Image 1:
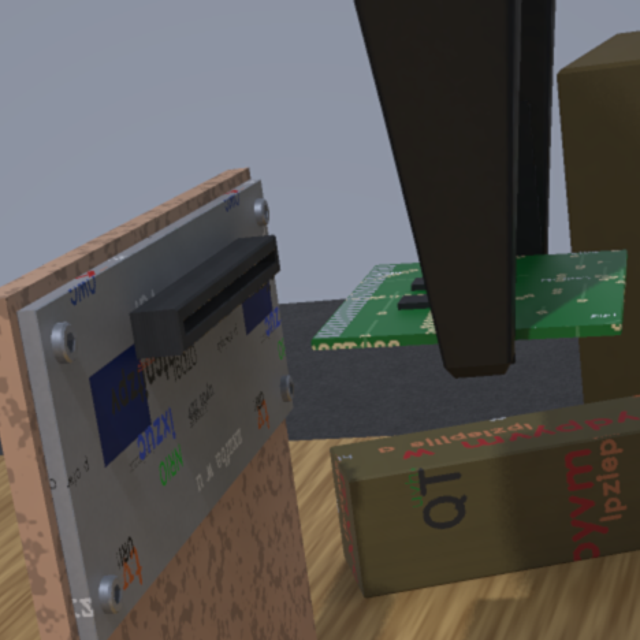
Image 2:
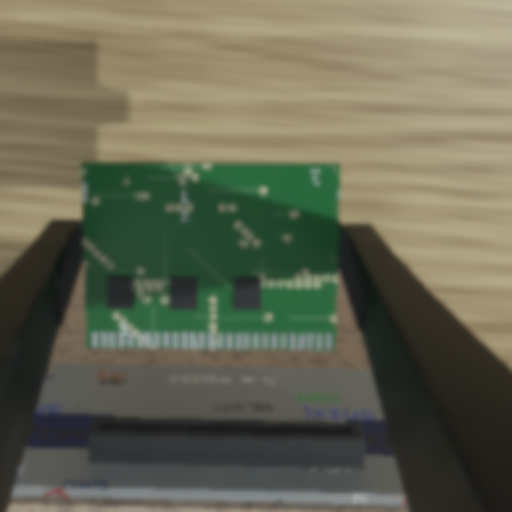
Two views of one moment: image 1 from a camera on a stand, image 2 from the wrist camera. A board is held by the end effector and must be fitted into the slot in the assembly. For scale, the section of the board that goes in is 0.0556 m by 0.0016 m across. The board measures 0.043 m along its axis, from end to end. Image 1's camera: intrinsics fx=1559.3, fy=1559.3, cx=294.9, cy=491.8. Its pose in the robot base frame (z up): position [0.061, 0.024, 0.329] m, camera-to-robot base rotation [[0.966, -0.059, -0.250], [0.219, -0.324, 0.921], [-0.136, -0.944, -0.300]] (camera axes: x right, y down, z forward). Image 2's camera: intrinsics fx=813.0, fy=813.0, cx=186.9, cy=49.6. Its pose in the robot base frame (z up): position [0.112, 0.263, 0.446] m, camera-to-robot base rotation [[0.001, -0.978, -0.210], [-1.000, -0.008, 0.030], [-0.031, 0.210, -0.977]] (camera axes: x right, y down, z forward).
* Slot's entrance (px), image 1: (235, 288)
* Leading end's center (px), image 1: (346, 303)
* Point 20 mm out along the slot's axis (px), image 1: (358, 276)
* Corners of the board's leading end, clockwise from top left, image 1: (373, 266), (374, 275), (312, 349), (311, 338)
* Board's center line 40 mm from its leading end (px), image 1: (603, 288)
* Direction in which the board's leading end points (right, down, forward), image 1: [-0.97, 0.03, 0.23]
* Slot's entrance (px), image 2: (225, 428)
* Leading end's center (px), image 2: (210, 347)
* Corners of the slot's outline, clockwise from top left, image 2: (102, 422), (349, 427), (351, 433), (101, 428)
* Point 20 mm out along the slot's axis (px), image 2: (226, 346)
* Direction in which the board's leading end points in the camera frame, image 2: [0.01, 0.98, 0.17]
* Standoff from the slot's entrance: 16.7 mm
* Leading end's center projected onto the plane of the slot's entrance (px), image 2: (209, 413)
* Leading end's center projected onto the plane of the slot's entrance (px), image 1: (245, 312)

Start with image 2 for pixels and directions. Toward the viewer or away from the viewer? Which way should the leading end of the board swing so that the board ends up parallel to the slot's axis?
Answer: Away

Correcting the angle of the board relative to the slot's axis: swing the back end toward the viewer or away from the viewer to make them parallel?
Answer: Toward

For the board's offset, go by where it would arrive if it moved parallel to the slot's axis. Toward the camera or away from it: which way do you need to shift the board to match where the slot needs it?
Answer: Toward

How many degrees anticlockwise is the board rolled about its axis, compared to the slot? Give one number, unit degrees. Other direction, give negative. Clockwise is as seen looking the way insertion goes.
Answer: 0

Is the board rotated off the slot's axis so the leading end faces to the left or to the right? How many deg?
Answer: 0 degrees

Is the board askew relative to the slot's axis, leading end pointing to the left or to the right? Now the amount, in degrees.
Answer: 0 degrees
